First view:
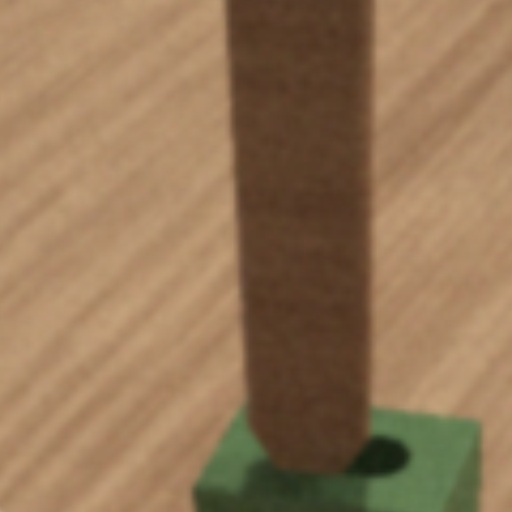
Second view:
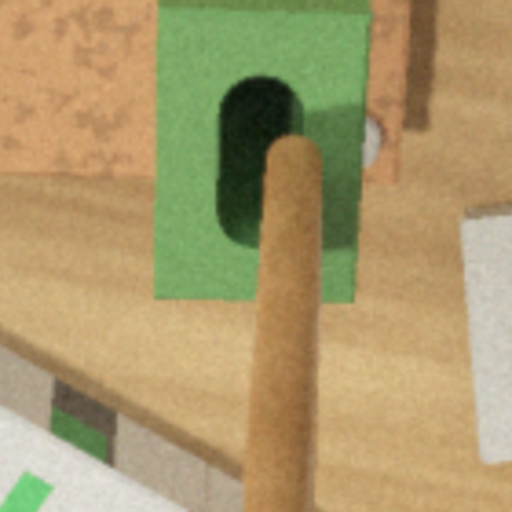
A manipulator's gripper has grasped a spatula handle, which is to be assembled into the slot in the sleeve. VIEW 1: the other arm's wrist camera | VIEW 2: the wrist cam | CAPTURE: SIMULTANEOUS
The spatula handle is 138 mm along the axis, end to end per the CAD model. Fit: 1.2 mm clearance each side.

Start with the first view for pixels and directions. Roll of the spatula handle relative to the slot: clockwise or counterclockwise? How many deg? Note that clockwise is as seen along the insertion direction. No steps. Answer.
counterclockwise, 3 degrees
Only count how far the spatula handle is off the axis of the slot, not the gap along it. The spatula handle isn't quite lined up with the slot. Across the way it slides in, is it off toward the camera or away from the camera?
toward
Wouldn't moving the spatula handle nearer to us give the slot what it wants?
No
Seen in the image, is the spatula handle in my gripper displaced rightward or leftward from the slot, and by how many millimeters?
Leftward, 2.6 mm
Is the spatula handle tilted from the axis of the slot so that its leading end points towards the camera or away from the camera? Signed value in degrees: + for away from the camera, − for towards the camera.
-2
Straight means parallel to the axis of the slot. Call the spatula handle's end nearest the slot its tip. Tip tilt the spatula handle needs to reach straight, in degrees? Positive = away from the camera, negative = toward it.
+2°
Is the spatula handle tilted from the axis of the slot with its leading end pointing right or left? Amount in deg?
left, 2 degrees
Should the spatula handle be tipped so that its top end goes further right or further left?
left
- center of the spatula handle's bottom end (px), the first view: x=309, y=464
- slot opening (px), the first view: x=337, y=451
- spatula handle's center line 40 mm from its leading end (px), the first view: x=299, y=15
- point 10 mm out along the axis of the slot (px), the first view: x=331, y=357
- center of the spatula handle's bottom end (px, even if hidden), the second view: x=296, y=187
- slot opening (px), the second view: x=259, y=163
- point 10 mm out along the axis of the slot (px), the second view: x=261, y=223
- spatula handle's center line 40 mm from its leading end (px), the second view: x=282, y=445
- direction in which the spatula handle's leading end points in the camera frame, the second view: [0.02, -0.59, 0.80]
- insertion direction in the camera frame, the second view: [-0.02, -0.62, 0.79]
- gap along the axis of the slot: 0.0003 m
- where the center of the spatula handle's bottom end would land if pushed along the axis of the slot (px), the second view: x=296, y=186
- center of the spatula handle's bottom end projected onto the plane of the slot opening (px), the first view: x=309, y=467
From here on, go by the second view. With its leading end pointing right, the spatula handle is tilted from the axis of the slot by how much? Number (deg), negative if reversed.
3
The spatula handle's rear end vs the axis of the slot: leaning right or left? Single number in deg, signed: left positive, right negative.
3
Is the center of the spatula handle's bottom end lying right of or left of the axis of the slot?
right
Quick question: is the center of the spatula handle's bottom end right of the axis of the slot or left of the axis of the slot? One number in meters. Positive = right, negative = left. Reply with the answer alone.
0.0027
